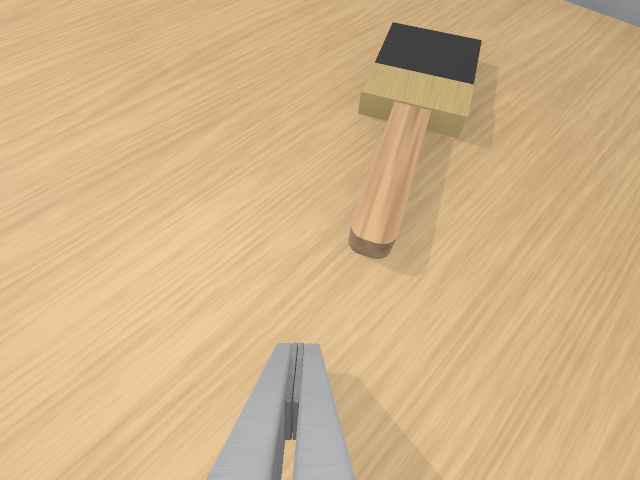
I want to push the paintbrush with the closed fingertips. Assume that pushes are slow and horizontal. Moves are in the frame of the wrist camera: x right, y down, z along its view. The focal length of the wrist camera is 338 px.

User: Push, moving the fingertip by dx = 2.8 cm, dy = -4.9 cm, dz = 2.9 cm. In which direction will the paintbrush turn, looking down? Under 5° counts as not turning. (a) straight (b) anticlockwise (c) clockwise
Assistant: a

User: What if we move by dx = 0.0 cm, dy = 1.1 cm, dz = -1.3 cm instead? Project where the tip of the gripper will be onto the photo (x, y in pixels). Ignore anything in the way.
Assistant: (295, 413)

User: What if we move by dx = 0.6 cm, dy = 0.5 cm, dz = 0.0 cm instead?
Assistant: (318, 373)

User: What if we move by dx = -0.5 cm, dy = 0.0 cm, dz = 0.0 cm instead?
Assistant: (281, 358)
